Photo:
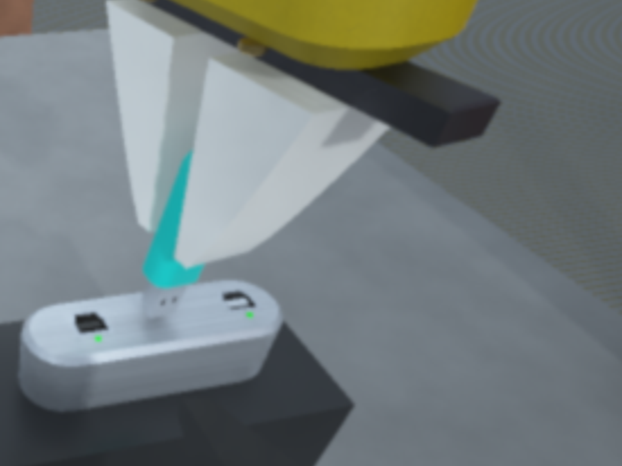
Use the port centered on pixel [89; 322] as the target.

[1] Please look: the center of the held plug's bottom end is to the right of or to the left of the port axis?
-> right

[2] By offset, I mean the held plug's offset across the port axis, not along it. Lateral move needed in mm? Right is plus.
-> -16.4 mm

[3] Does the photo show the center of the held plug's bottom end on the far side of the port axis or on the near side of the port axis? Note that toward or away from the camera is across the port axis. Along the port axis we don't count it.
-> far side

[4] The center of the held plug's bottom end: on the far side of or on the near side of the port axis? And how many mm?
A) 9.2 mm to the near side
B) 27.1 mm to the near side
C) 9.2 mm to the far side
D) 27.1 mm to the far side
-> C

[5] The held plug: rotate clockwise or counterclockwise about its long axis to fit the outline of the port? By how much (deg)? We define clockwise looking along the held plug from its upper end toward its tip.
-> Unclear from this view: somewhere between 14° clockwise and 14° counterclockwise. A closer look or another angle would help.

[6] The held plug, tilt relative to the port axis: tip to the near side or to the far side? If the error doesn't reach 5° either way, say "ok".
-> ok

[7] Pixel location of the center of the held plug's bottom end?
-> (155, 307)

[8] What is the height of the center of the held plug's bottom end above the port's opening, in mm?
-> 2.4 mm

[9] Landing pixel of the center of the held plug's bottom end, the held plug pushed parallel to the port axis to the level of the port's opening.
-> (153, 313)

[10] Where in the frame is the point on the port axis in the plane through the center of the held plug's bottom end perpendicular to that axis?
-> (90, 316)
